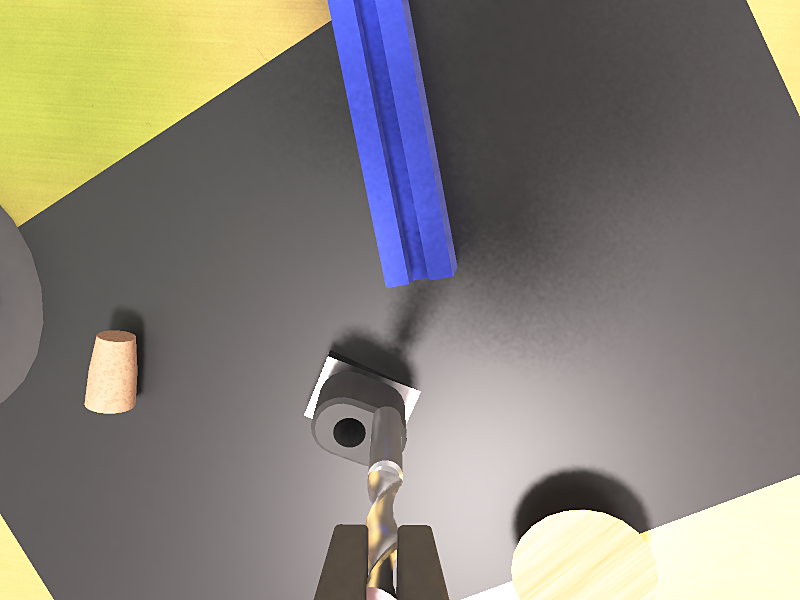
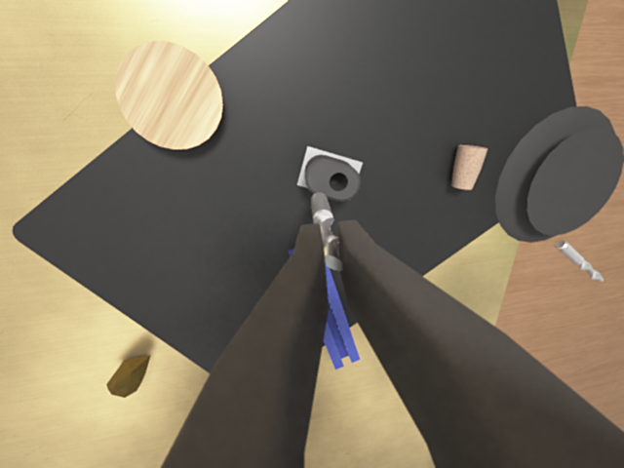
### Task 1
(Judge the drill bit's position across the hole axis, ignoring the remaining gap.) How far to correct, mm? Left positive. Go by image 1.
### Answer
12.5 mm
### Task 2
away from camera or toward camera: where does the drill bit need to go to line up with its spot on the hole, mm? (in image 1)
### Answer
away from camera, 9.3 mm
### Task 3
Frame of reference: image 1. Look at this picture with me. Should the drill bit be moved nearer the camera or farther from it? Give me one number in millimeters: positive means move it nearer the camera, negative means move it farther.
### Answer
-9.3 mm
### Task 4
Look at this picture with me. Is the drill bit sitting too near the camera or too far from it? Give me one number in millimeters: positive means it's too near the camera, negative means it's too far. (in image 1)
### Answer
+9.3 mm
